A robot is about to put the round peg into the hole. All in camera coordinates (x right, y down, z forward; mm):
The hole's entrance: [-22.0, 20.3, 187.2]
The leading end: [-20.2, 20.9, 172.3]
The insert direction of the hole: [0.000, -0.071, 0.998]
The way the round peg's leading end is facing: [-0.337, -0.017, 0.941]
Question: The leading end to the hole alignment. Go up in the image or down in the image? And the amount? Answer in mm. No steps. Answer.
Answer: 0.4 mm down
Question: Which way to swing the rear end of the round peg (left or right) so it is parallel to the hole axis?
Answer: Left
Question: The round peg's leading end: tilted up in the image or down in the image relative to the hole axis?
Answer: Down
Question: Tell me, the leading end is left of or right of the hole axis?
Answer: Right
